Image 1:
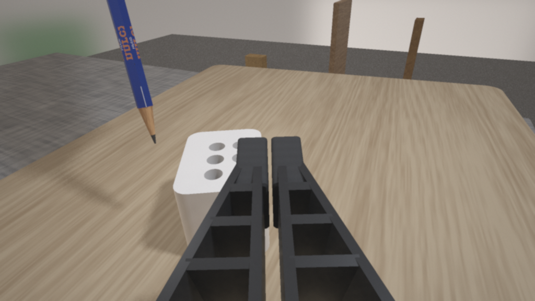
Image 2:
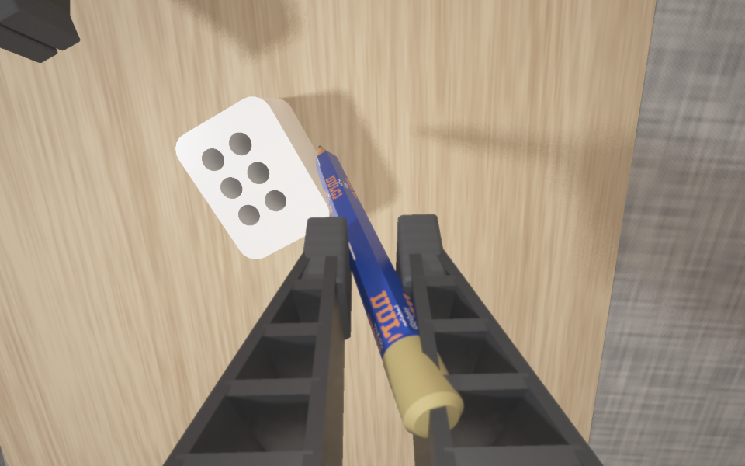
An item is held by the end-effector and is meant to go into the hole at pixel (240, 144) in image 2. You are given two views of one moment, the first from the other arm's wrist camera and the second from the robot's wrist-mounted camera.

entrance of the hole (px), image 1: (213, 174)
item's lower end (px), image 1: (155, 143)
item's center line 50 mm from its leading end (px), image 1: (125, 36)
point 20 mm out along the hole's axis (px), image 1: (207, 137)
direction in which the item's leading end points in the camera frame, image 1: [0.16, 0.95, 0.27]
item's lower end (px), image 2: (319, 146)
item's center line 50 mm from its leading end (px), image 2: (342, 200)
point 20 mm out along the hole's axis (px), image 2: (222, 149)
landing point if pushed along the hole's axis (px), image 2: (322, 144)
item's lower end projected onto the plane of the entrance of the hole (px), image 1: (159, 160)
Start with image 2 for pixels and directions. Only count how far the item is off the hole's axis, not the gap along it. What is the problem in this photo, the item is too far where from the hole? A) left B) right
B
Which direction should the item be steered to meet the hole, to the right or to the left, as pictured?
It should be steered to the left.
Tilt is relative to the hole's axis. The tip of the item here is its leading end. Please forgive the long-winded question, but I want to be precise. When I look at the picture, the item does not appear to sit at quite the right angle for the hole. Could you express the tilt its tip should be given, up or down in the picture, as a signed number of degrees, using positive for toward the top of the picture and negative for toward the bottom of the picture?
-11°
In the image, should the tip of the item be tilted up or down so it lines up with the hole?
down
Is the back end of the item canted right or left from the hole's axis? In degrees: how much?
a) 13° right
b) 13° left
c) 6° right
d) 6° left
a
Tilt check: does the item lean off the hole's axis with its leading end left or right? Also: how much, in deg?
left, 13°
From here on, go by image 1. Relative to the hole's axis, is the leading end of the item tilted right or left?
right
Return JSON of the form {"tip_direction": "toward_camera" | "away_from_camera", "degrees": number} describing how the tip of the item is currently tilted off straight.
{"tip_direction": "toward_camera", "degrees": 17}
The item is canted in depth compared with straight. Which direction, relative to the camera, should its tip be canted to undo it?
Away from the camera
